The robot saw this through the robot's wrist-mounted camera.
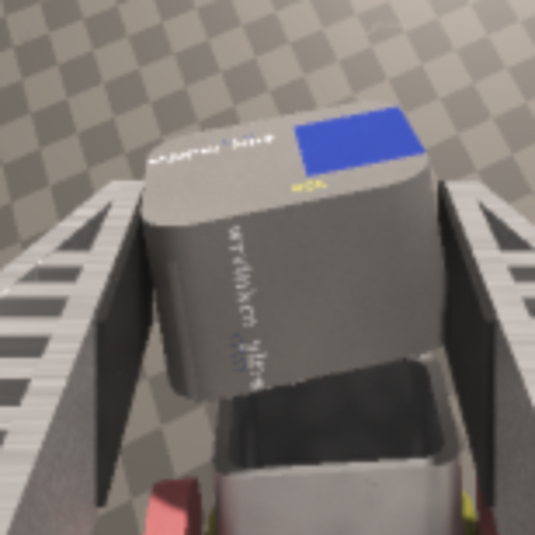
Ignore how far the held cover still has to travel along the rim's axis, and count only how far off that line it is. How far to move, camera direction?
2 mm toward the camera.

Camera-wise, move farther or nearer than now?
Nearer

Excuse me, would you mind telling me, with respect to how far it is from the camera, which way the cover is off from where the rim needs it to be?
Too far from the camera

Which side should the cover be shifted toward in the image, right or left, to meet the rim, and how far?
Right, 3 mm

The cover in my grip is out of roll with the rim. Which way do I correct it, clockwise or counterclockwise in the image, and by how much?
Clockwise, by 5.7°.

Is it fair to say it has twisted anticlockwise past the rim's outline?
Yes

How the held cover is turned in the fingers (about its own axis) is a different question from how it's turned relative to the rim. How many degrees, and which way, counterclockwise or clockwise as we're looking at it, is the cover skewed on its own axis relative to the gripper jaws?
5.8 degrees counterclockwise

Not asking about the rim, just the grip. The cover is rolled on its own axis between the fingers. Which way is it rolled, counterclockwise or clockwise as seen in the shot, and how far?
Counterclockwise, 5.8°

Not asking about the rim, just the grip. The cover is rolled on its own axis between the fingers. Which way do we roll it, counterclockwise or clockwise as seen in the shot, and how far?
Clockwise, 5.8°

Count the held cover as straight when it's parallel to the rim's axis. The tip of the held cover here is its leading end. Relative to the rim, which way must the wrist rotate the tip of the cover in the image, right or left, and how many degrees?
Left, 5.4 degrees

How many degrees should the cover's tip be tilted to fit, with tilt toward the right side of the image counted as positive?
-5.4°
